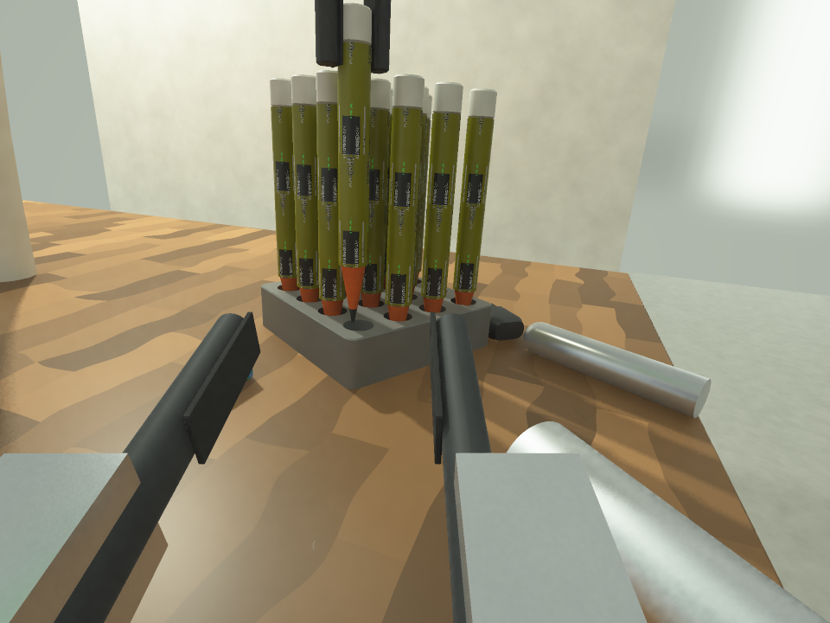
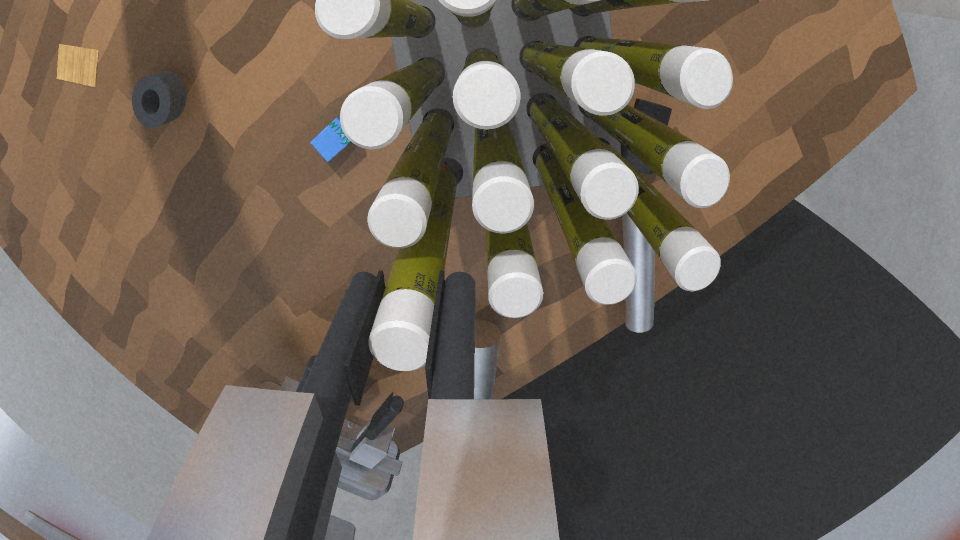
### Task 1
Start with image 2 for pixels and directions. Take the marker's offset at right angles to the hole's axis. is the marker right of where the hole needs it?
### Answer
no
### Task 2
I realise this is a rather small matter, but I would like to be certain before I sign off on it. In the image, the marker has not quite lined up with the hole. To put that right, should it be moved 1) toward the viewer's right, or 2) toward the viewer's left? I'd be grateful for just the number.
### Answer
1
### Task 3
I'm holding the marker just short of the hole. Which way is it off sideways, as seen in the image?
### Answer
Left.
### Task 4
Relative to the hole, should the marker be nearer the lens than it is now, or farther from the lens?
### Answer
Farther
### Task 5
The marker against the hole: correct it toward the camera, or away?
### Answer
away
